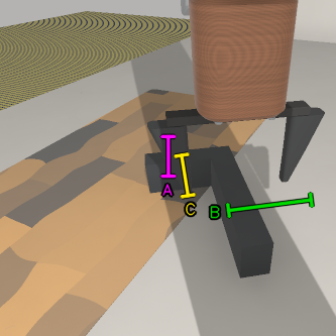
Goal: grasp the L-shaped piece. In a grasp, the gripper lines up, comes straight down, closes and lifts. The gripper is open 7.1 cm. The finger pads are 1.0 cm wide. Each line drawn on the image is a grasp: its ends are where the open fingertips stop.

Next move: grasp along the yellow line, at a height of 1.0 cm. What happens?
It's held firmly, and lifts cleanly.
